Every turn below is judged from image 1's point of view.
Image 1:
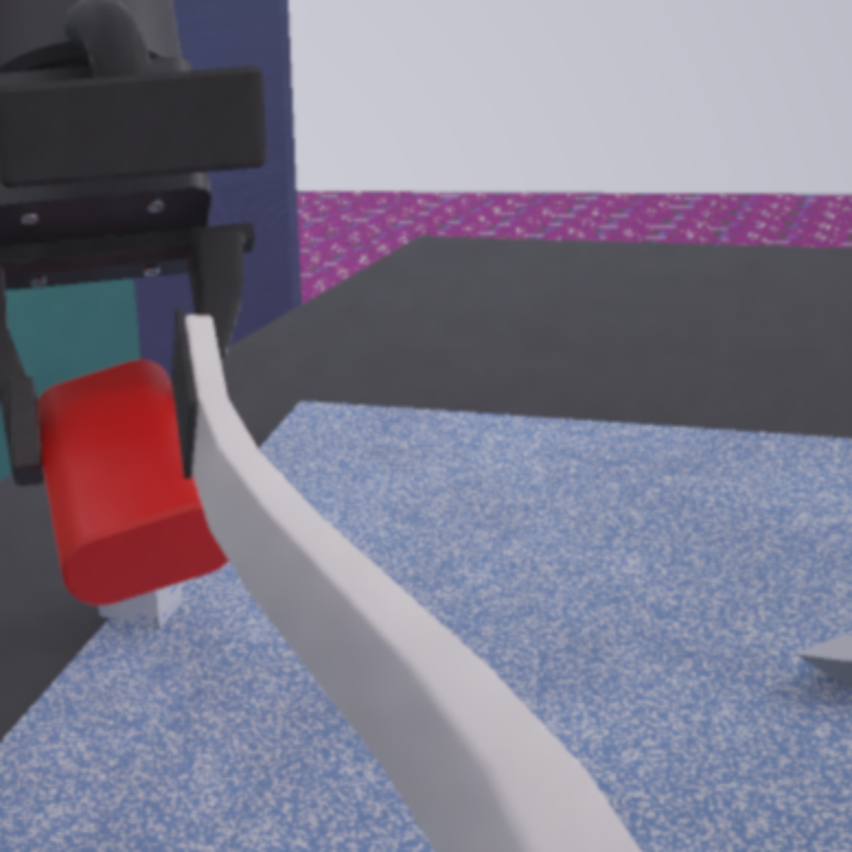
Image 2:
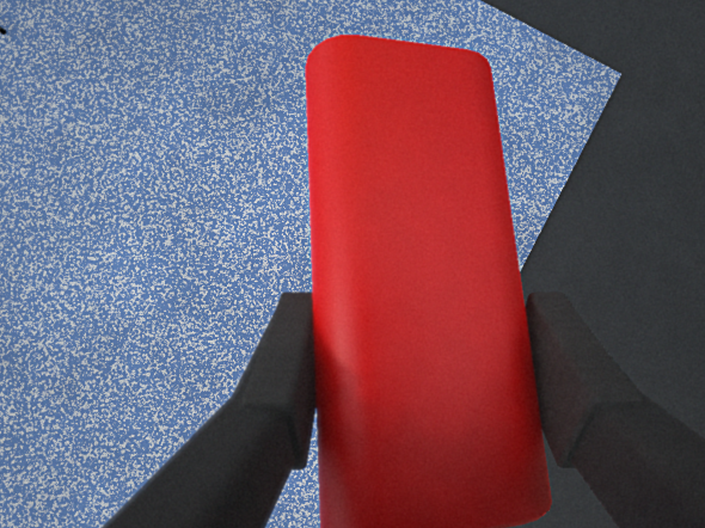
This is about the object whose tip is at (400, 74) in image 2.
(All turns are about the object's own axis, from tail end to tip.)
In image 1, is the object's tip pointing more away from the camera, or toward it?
Toward
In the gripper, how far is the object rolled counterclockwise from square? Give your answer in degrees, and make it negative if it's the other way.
11.7
